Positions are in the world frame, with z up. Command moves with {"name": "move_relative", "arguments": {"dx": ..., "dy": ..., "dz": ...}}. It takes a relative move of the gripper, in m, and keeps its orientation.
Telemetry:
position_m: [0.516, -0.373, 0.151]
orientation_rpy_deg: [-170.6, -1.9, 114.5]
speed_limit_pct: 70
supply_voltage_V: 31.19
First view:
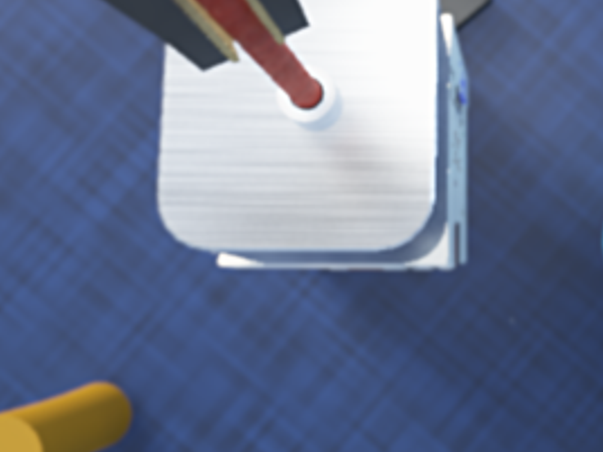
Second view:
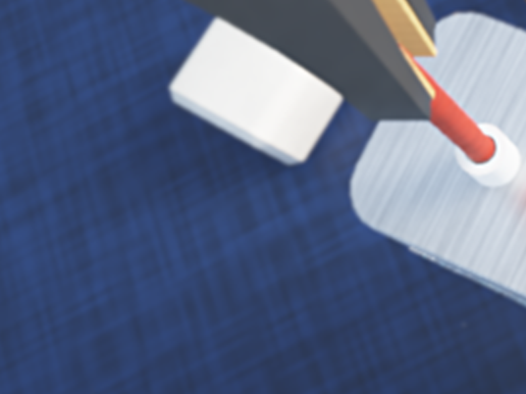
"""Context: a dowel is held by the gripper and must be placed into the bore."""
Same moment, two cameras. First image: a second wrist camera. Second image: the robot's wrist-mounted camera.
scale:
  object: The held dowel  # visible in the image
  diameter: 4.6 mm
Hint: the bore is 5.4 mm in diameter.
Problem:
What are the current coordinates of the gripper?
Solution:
[0.516, -0.373, 0.151]
